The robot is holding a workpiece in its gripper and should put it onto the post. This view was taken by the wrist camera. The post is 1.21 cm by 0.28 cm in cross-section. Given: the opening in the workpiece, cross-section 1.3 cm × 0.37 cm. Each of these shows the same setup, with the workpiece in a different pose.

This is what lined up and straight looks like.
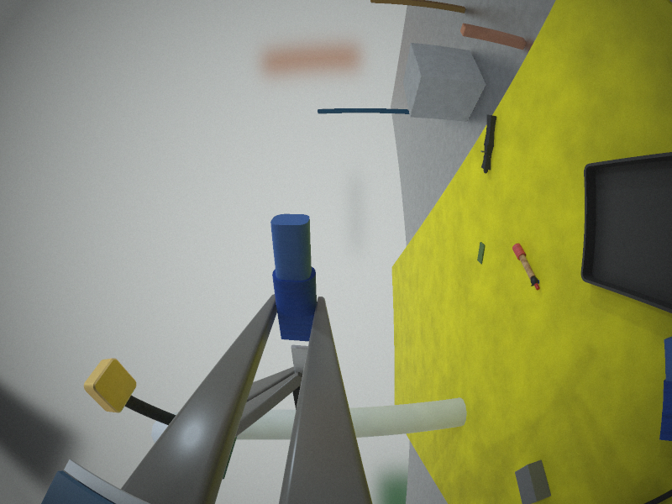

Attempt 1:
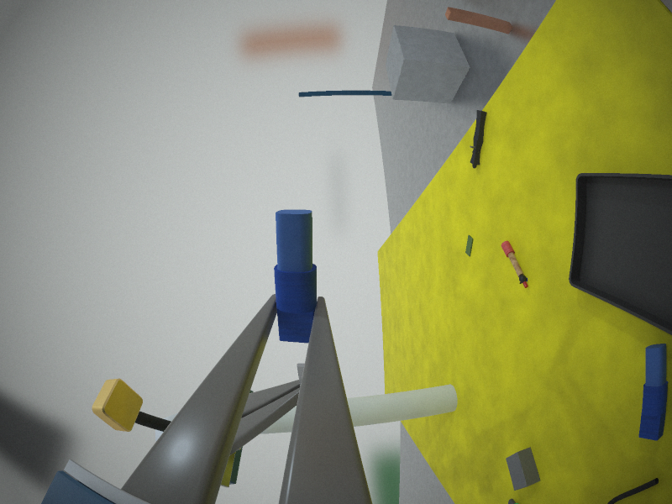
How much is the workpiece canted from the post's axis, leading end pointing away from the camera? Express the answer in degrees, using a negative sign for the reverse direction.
-14.4

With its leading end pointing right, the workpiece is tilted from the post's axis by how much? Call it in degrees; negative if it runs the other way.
-2.9

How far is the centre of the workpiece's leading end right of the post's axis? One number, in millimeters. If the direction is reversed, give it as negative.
-3

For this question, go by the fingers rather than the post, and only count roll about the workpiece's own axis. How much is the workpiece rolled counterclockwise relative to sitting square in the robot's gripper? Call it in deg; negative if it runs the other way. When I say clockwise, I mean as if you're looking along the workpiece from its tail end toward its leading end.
0.0
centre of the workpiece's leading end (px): [298, 337]
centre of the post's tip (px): [306, 365]
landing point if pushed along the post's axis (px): [301, 365]
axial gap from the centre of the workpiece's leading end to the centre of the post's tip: 27 mm

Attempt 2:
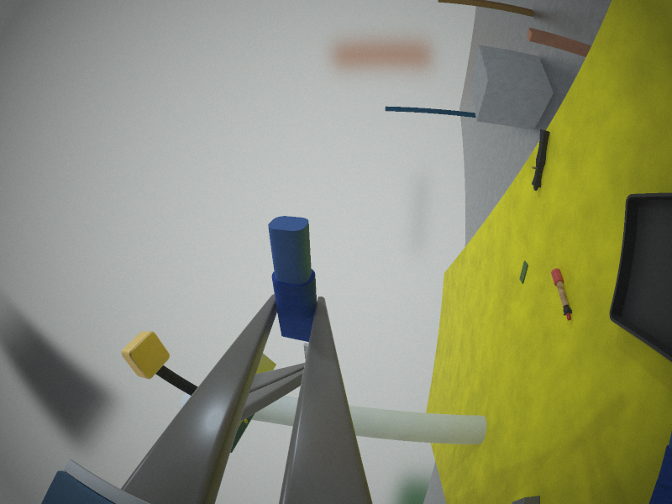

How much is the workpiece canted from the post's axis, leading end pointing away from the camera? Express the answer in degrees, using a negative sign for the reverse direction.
2.7

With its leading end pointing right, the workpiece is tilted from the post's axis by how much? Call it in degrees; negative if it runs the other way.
0.6

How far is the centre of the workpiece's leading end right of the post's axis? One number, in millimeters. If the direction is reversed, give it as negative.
-7

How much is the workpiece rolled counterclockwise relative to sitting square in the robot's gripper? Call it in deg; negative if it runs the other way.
-9.7

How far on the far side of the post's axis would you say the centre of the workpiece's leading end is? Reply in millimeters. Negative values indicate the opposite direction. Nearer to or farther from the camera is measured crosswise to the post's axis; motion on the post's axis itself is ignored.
-10
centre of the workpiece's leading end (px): [300, 333]
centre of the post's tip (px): [312, 345]
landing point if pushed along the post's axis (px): [302, 358]
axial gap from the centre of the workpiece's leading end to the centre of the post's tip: 23 mm

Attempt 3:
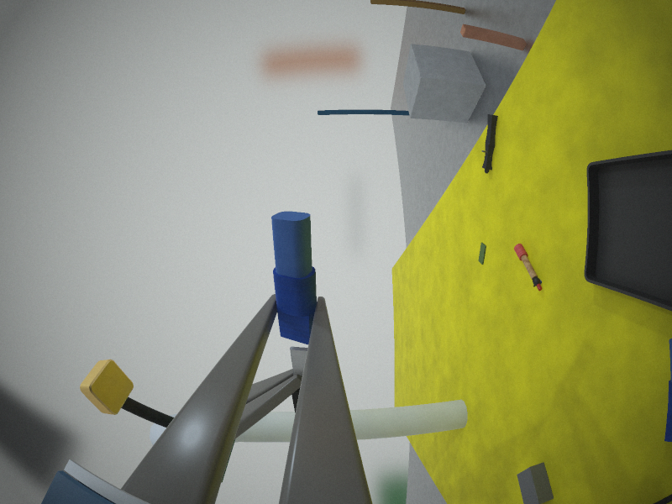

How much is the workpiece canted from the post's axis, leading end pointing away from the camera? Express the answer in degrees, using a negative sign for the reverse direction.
-4.0

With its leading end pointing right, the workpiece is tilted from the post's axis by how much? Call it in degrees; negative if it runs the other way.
-0.3

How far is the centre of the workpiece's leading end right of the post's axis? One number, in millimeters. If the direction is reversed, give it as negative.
1

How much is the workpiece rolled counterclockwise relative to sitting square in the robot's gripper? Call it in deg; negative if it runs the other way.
-18.0

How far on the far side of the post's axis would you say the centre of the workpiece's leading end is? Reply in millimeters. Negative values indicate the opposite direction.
2
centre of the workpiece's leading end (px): [299, 335]
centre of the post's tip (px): [299, 348]
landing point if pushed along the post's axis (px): [300, 346]
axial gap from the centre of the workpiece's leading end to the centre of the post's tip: 9 mm

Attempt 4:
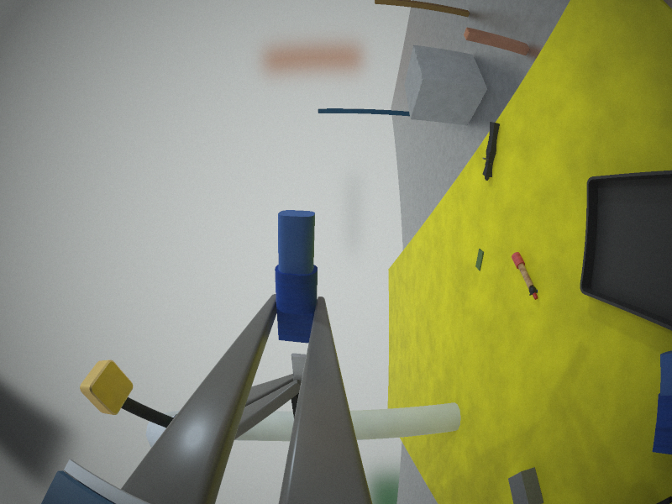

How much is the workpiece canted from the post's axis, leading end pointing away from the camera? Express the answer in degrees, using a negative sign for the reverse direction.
-8.1

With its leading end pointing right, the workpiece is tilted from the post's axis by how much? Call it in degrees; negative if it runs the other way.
-2.0

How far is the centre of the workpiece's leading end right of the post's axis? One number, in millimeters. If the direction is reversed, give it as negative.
-1

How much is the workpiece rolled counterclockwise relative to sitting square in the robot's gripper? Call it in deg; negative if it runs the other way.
0.3

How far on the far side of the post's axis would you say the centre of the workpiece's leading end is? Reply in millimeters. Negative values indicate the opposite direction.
1
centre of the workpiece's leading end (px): [297, 336]
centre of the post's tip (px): [300, 355]
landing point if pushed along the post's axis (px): [298, 354]
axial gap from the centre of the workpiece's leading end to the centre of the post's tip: 15 mm

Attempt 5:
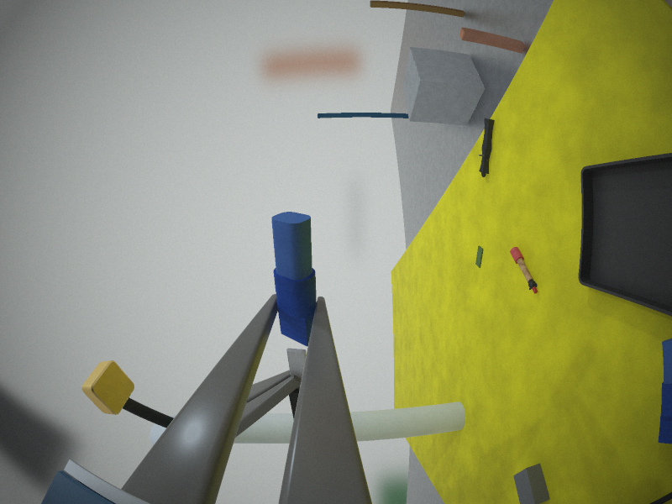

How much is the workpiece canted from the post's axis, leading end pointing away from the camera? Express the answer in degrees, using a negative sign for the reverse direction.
-1.5

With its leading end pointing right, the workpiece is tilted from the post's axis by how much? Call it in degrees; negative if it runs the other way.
-0.2

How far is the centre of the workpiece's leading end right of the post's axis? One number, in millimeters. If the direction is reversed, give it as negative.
3

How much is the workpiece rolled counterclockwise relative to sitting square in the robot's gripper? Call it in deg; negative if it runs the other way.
-28.8

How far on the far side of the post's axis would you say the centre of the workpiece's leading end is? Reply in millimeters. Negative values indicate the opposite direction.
-1
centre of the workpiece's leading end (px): [299, 335]
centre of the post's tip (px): [296, 350]
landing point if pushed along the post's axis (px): [300, 350]
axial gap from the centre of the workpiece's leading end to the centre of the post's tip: 13 mm

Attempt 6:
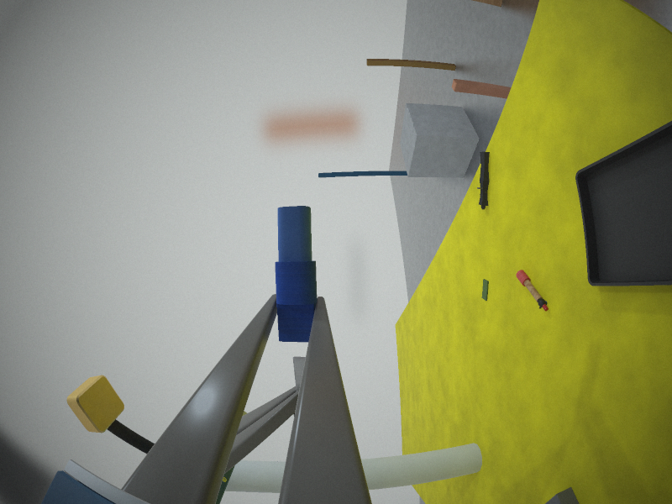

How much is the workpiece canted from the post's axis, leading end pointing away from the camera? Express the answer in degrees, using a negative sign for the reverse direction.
-15.1

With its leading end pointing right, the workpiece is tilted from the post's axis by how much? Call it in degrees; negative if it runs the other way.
-1.2

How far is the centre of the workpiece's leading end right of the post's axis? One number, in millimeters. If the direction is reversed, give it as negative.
-2

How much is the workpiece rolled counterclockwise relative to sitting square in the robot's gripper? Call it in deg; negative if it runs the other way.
-0.9

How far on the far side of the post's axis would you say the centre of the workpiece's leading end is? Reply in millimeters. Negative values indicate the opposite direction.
2
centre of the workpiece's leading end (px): [298, 339]
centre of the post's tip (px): [303, 358]
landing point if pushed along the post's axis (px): [300, 356]
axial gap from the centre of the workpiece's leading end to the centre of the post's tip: 12 mm

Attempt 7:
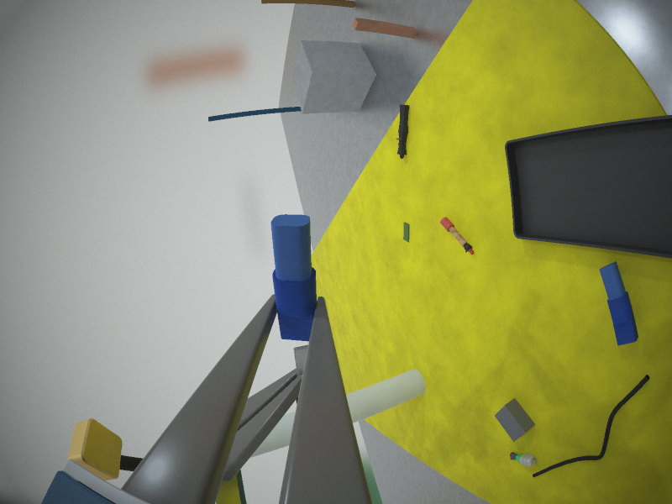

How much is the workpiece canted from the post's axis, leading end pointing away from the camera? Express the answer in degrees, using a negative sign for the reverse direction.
0.8

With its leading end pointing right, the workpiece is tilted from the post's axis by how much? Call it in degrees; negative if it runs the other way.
-0.2

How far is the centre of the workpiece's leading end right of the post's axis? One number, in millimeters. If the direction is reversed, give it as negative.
-2

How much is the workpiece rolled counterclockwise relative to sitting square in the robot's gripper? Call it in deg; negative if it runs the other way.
0.0

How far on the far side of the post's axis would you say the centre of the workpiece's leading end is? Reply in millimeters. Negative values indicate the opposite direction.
1
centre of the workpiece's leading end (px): [299, 334]
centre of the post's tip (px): [303, 347]
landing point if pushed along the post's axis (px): [300, 346]
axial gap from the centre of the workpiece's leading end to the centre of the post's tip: 10 mm
